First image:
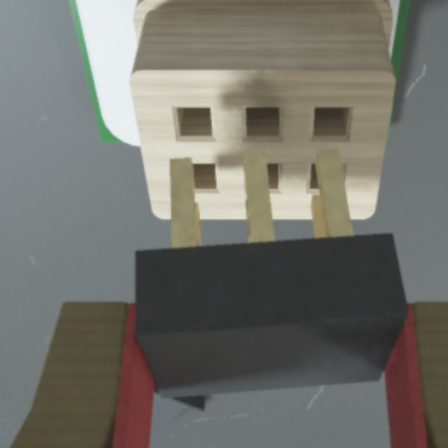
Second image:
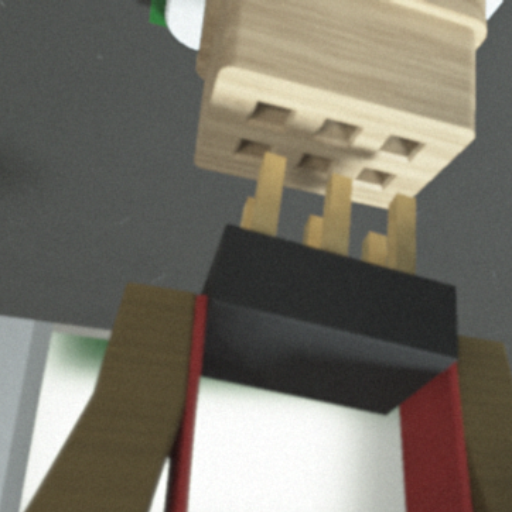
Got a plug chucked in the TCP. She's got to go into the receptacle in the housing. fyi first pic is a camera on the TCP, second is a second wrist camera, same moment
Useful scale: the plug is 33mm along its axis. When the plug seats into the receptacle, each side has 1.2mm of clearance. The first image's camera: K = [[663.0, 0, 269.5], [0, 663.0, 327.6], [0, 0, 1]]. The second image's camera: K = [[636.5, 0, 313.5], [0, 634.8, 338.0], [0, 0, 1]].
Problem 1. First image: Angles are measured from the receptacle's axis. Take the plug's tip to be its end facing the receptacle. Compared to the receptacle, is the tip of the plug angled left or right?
Left.

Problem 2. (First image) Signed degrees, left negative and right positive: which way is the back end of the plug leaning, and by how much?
+5°

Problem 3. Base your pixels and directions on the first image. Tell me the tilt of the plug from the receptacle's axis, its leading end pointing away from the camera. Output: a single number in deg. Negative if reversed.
-13

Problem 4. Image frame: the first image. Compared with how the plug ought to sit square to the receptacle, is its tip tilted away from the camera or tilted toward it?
Toward it

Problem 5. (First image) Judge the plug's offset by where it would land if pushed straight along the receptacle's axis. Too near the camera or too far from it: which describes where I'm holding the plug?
Too near the camera.
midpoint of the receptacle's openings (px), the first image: (262,152)
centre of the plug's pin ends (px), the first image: (255,183)
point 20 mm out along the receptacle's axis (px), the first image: (262,227)
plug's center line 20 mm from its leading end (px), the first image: (264,283)
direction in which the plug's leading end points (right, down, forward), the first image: [-0.09, -0.90, 0.43]
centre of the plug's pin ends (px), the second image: (327,203)
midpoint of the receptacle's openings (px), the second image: (325,150)
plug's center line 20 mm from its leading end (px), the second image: (319,295)
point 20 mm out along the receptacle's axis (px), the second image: (318,251)
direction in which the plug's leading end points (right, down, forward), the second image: [0.08, -0.87, 0.48]
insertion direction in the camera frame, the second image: [0.07, -0.96, 0.26]
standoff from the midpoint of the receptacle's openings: 10.0 mm
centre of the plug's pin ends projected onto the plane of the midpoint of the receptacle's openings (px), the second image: (330,154)
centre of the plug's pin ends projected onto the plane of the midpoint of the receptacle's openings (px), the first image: (255,148)
